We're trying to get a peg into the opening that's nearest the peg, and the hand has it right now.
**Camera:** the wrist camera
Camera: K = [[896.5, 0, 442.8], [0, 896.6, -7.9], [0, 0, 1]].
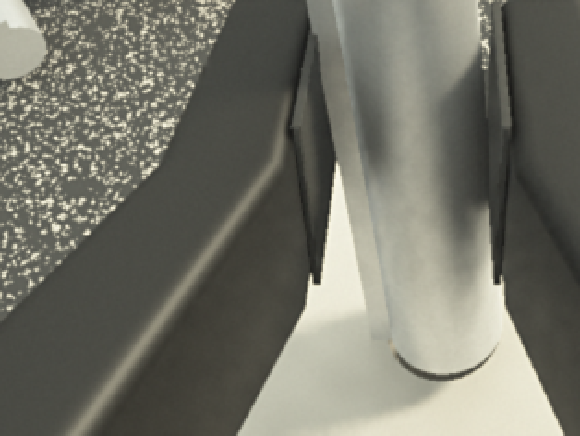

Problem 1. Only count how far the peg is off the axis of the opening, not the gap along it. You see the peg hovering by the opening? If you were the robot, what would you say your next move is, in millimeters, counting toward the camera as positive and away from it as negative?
-1.8 mm

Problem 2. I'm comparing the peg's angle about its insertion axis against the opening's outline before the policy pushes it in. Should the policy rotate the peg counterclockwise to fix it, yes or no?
No.

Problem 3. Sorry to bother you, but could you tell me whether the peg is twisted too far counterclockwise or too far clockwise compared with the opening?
Counterclockwise

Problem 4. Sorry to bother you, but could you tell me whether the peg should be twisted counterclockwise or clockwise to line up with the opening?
Clockwise

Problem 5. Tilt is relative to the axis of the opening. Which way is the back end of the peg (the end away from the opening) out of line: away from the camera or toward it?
Away from the camera
